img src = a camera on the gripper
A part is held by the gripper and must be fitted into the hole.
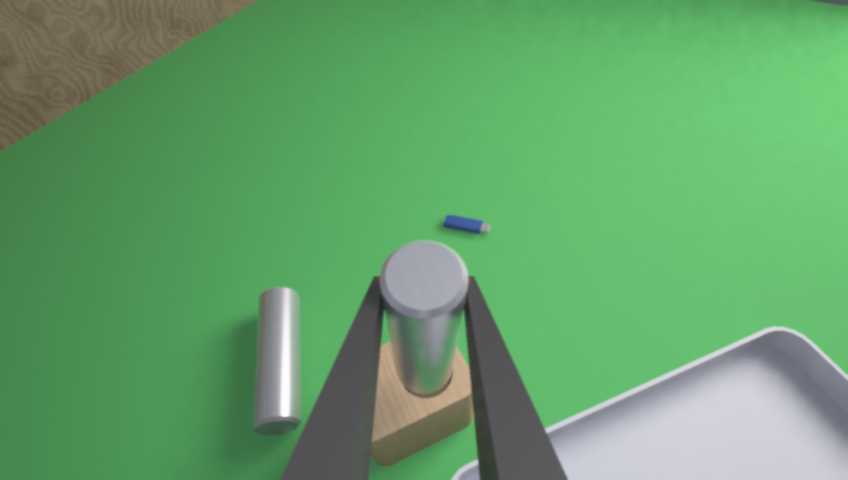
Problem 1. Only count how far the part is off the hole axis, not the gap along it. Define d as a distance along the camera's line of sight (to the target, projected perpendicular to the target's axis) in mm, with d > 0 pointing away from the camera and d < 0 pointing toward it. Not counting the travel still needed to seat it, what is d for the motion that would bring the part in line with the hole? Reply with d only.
5
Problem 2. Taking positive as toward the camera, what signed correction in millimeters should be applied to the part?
-5 mm
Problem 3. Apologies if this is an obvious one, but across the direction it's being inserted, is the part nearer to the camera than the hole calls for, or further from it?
nearer
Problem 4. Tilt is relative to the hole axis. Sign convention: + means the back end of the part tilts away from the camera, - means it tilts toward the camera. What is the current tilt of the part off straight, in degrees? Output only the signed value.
-6
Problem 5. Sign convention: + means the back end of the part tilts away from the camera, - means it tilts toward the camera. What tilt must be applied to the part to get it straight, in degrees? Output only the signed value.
+6
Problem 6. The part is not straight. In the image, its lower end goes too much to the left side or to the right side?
left
